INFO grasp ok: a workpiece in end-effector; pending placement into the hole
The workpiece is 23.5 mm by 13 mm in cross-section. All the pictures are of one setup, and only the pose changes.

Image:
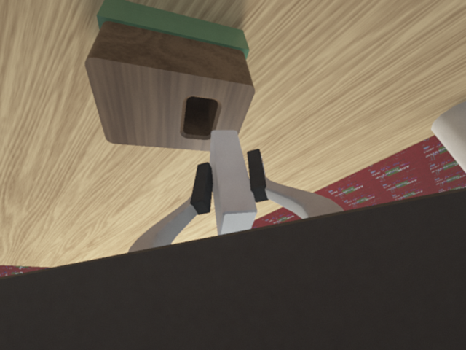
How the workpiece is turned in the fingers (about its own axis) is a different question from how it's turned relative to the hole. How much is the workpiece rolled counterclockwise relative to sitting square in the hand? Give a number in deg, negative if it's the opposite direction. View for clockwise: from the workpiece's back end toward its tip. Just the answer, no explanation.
-24.3
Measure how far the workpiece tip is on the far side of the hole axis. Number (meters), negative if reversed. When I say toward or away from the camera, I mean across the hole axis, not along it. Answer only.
0.0029
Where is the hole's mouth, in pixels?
[199, 120]
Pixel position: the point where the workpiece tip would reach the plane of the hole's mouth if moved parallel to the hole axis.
[219, 122]
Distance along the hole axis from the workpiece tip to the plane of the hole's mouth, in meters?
0.0189 m

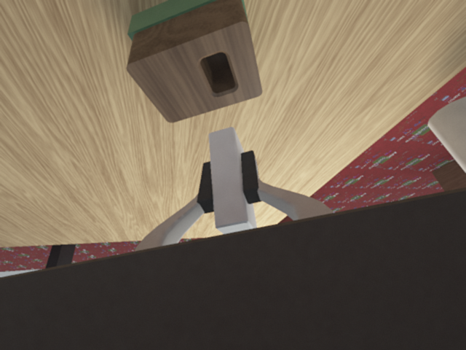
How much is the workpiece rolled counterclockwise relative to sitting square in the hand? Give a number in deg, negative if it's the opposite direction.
0.0
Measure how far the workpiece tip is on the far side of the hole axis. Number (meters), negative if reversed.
0.0000
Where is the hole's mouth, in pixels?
[219, 76]
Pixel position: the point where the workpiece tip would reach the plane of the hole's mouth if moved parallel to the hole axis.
[219, 76]
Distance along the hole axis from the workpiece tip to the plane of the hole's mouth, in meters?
0.0556 m

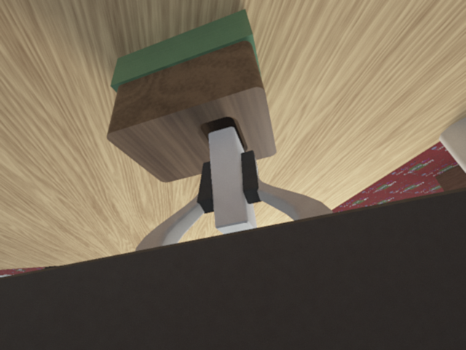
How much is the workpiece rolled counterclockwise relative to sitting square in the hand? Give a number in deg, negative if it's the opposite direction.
0.0
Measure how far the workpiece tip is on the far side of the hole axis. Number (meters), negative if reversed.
0.0009
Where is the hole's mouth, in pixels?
[224, 140]
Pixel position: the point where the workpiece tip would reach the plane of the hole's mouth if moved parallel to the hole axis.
[227, 140]
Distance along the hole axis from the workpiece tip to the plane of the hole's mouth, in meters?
0.0016 m

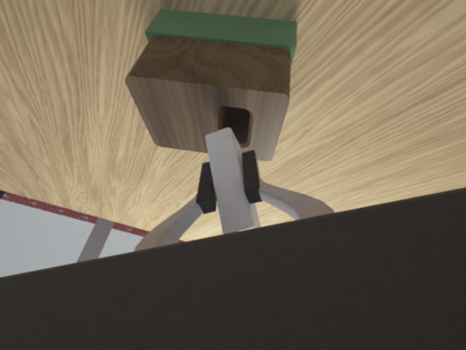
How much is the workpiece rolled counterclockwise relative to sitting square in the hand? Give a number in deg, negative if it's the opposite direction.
0.7
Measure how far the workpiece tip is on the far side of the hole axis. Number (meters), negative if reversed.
-0.0001
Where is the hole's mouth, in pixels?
[232, 129]
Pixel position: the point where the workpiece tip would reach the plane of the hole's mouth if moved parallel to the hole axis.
[227, 127]
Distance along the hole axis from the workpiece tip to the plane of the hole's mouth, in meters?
0.0099 m

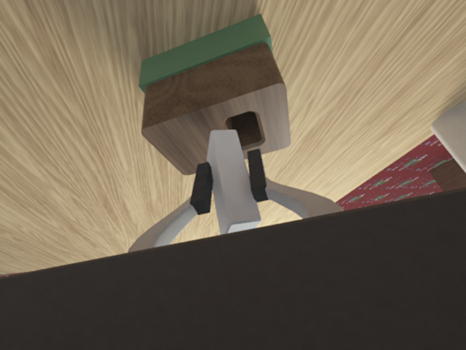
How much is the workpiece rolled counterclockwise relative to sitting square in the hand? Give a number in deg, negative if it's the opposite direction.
-27.0
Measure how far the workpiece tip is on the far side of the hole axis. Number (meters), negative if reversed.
-0.0068
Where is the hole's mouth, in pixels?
[245, 133]
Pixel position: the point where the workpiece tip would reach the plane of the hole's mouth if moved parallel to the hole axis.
[218, 130]
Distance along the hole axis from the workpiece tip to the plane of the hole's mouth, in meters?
0.0105 m

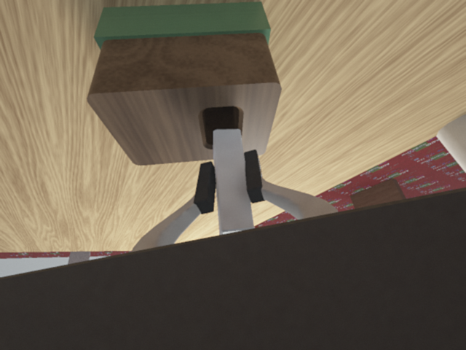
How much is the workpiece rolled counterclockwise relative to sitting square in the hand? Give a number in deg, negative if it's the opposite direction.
-20.2
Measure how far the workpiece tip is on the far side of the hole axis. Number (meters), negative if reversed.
0.0071
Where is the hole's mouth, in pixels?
[221, 130]
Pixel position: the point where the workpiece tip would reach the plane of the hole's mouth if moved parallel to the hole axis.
[225, 139]
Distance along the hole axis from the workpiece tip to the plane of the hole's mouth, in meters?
0.0020 m

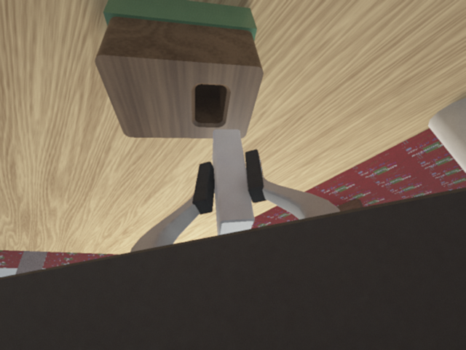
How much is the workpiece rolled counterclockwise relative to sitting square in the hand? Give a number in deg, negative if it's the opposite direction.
-22.1
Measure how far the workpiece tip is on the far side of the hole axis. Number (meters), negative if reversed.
0.0043
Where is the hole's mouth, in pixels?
[210, 107]
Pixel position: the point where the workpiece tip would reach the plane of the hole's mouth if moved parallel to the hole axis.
[221, 112]
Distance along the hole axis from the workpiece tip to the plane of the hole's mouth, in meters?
0.0238 m

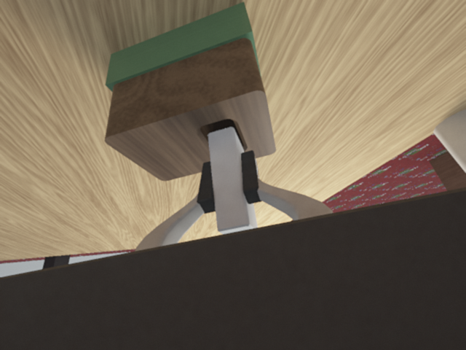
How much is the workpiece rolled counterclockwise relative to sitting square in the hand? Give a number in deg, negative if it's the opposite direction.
0.0
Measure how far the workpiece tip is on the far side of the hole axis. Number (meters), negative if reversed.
0.0006
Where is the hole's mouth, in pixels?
[223, 140]
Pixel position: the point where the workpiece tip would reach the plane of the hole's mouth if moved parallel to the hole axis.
[226, 141]
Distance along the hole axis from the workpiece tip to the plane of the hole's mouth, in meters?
0.0008 m
